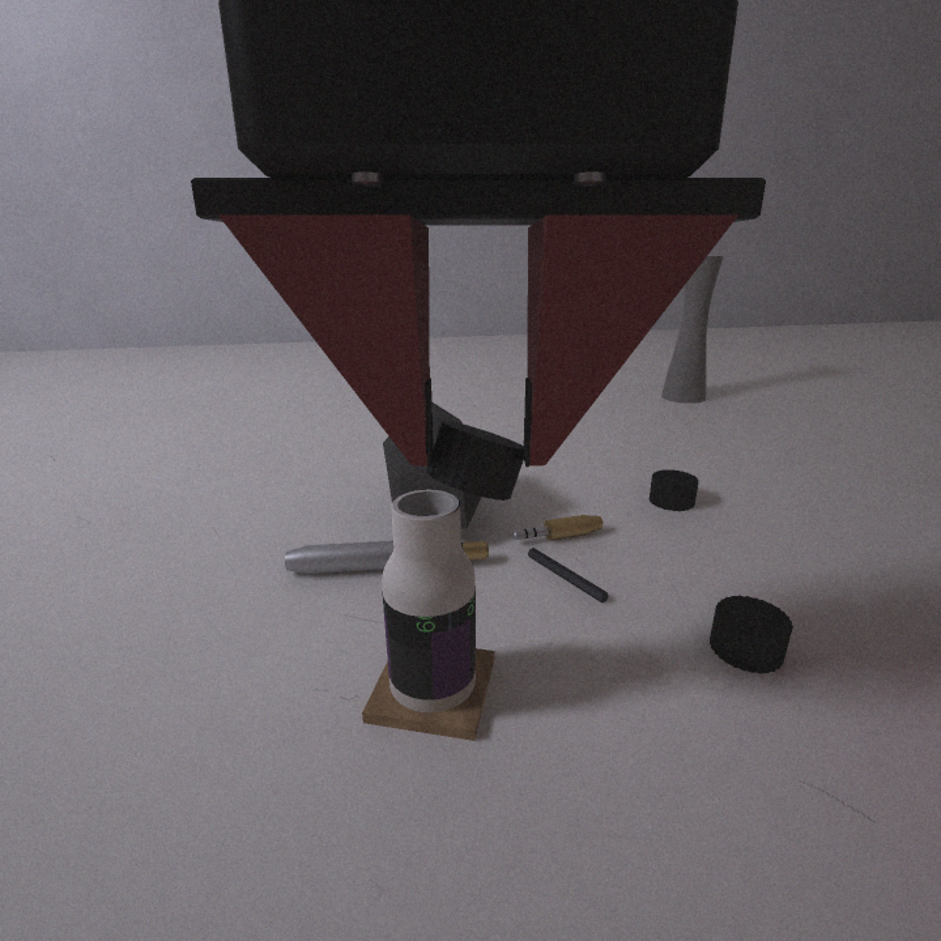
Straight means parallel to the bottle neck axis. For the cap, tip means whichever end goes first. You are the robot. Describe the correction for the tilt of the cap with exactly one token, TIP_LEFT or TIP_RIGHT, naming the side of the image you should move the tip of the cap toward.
TIP_RIGHT

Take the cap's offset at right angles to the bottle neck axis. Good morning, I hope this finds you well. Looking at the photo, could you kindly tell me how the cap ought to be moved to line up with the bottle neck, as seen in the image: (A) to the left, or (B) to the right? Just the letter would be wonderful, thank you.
A

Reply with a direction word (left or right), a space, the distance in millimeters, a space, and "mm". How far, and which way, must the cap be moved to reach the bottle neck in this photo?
left 9 mm

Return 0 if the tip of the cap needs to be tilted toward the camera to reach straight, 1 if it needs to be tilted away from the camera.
1

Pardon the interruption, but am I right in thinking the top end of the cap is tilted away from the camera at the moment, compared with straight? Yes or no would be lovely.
Yes

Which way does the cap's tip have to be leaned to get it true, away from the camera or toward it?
Away
